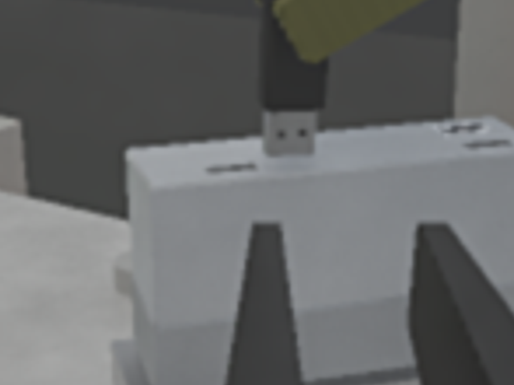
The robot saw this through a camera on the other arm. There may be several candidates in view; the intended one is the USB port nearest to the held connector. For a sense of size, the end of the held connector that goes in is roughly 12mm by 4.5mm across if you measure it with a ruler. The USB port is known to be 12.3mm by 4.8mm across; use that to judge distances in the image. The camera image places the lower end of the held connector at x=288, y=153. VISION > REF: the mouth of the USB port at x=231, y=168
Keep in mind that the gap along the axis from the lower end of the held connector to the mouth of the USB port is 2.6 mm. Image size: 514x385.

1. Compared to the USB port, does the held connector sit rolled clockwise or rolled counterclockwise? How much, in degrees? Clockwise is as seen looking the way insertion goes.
Can't tell exactly from this view: somewhere between 31.0° clockwise and 3.0° counterclockwise. I'd look again from closer, or from another side.
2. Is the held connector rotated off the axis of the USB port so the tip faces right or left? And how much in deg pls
Left, 2.6°
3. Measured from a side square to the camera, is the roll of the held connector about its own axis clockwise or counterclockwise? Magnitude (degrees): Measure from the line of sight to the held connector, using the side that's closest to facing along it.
Can't tell exactly from this view: probably between 4.0° clockwise and 30.0° counterclockwise. I'd look again from closer, or from another side.
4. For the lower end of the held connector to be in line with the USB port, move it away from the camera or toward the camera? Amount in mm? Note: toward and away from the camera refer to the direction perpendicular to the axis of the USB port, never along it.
Can't tell exactly from this view: somewhere between 8.0 mm toward and 4.0 mm away. I'd look again from closer, or from another side.
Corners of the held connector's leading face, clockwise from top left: x=262, y=151, x=309, y=148, x=314, y=155, x=266, y=157
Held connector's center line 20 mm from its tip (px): x=292, y=73
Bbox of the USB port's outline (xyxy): [204, 163, 258, 173]
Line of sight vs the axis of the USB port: 72.5°
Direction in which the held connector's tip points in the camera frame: [-0.02, 0.90, 0.43]
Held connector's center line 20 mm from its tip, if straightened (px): x=288, y=71
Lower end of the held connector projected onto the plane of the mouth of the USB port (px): x=288, y=163
